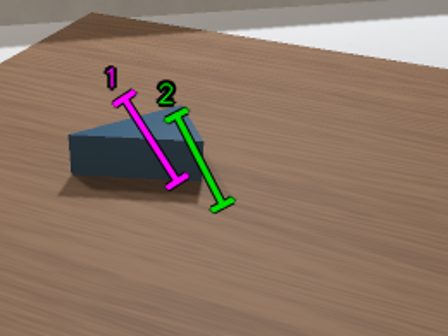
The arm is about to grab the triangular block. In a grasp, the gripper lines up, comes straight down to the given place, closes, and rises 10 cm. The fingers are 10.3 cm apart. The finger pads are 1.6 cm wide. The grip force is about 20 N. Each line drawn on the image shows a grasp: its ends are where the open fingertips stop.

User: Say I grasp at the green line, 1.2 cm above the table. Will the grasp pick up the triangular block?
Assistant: Yes
